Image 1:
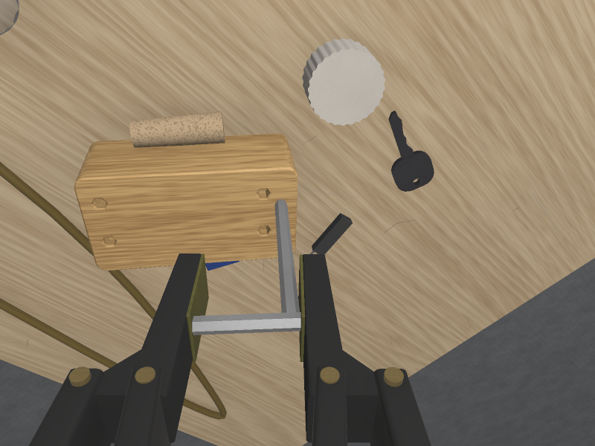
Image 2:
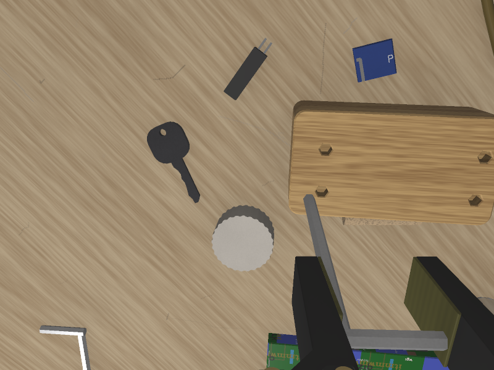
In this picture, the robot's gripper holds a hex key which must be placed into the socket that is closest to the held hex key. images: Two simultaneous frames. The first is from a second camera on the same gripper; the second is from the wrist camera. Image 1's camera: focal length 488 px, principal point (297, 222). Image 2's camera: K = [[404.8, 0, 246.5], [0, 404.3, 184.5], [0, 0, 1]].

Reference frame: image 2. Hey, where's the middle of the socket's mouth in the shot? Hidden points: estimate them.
(322, 191)
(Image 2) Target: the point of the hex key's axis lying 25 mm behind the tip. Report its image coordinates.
(316, 228)
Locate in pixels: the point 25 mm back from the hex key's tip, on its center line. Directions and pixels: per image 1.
(283, 231)
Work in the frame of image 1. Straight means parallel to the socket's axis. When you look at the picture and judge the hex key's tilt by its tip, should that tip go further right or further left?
The tip should go further left.
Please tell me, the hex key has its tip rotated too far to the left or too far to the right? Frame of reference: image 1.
Too far to the right.
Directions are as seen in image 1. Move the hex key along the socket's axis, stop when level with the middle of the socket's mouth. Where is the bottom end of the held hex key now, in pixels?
(278, 192)
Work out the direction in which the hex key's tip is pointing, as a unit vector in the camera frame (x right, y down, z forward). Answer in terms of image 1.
[-0.07, -0.46, 0.89]
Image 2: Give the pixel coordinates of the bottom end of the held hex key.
(308, 198)
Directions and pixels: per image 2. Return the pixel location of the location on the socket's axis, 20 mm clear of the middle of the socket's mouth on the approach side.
(325, 207)
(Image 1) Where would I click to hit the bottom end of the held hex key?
(280, 204)
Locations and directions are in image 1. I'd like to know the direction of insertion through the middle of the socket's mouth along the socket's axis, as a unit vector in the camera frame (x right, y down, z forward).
[-0.15, -0.58, 0.80]
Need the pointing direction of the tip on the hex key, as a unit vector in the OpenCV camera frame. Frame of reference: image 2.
[0.01, -0.46, 0.89]
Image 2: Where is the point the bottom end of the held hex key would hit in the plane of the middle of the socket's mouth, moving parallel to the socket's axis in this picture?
(307, 191)
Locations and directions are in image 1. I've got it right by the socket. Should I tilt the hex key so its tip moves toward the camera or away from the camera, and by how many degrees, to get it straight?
Tip toward the camera, 9°
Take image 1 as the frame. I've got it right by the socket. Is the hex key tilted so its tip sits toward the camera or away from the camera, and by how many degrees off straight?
Tip away from the camera, 9°
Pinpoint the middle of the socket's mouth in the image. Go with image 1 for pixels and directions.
(263, 194)
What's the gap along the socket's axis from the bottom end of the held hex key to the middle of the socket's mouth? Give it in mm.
10 mm
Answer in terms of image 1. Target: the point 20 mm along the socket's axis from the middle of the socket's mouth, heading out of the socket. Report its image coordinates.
(267, 219)
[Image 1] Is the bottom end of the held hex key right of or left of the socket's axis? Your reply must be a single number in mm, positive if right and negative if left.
7
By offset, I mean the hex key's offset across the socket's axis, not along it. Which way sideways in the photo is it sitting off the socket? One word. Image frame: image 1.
right
